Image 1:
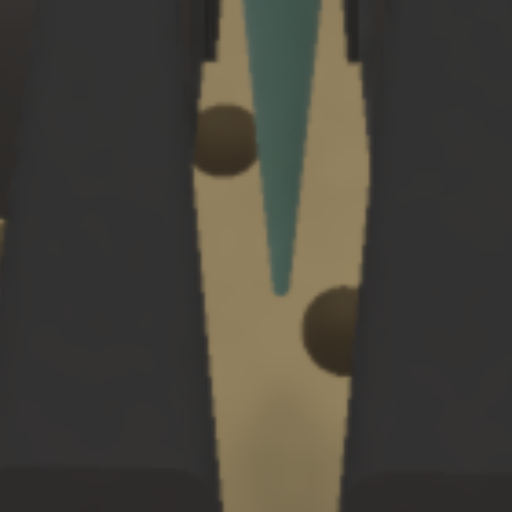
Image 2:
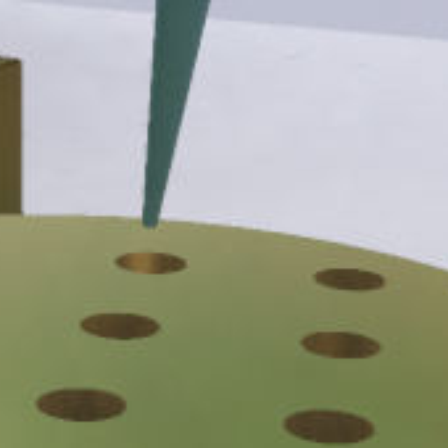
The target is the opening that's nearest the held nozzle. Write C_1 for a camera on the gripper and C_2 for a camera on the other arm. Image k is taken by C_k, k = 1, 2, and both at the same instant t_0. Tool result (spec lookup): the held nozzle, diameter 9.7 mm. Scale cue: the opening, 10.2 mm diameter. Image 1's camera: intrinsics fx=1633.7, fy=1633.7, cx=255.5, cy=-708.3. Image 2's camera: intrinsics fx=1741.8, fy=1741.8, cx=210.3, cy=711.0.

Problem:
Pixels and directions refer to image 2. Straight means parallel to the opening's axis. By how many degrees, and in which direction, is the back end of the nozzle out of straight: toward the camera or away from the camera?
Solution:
6°, toward the camera
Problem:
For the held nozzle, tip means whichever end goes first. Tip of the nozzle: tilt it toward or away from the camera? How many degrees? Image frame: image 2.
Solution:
Toward, 6°
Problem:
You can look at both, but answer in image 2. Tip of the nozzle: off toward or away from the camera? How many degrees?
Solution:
Away, 6°
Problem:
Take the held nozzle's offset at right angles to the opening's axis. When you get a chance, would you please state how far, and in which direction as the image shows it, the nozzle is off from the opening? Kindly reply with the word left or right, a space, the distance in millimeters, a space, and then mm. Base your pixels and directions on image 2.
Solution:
right 3.3 mm
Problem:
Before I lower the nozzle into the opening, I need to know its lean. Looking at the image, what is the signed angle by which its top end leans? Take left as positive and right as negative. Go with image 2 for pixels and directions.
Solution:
-6°
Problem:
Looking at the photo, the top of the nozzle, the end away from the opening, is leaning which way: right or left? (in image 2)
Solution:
right
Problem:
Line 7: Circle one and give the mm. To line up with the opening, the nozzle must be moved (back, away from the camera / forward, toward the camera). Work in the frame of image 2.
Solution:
Forward, toward the camera, 6.7 mm
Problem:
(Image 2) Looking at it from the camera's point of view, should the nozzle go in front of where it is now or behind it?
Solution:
front
